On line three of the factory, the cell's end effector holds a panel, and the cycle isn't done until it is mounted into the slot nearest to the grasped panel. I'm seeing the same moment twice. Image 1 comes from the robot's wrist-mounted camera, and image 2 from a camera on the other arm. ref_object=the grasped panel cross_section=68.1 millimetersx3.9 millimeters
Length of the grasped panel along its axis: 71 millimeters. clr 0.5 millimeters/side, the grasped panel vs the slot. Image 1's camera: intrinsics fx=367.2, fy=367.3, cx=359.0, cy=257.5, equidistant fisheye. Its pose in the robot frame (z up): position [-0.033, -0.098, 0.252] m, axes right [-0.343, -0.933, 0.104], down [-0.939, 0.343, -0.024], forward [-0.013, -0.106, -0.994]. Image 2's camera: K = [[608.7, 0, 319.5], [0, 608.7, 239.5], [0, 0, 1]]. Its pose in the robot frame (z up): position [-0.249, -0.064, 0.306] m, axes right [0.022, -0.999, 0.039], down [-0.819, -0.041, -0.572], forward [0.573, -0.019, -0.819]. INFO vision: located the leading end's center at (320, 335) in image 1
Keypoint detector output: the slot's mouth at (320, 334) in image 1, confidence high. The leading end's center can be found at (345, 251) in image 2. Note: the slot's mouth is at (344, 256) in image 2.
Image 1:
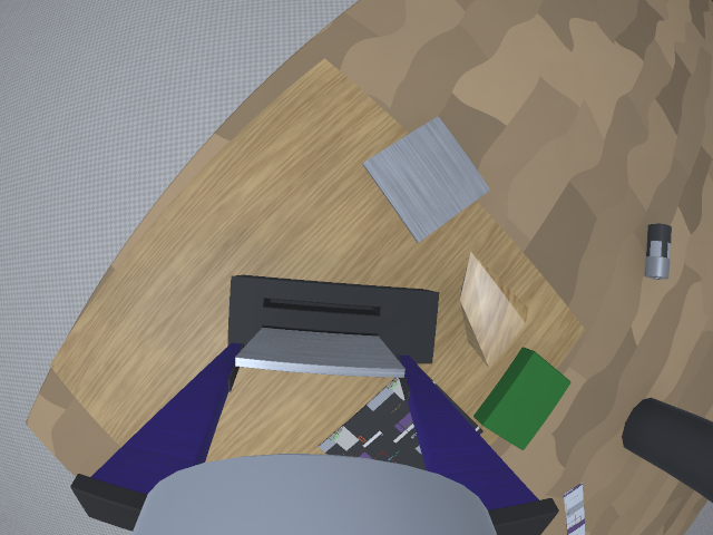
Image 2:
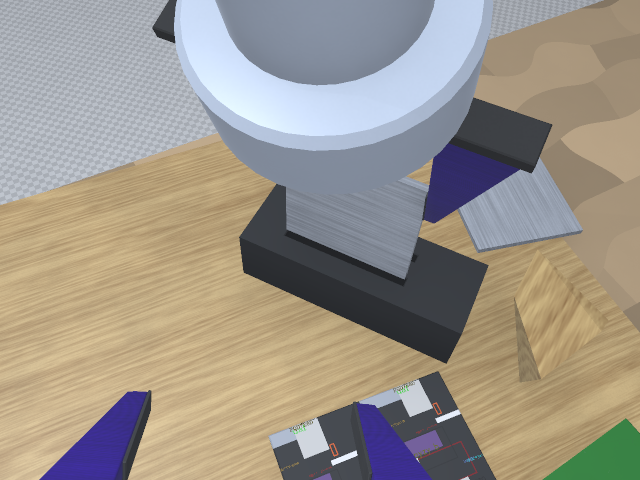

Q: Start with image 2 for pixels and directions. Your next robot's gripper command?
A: It's lined up and straight, so guide it straight in.
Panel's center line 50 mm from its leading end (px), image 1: (320, 356)
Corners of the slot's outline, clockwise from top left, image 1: (262, 325), (378, 334), (377, 342), (262, 333)
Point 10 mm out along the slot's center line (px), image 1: (320, 338)
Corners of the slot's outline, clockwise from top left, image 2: (289, 228), (406, 278), (403, 285), (284, 235)
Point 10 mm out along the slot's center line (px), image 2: (346, 245)
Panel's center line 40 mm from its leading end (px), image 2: (351, 204)
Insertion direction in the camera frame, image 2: [-0.04, 0.57, 0.82]
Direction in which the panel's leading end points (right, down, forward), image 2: [-0.04, 0.57, 0.82]
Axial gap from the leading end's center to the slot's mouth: 4 mm
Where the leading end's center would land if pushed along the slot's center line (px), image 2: (344, 255)
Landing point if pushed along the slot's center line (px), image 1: (320, 334)
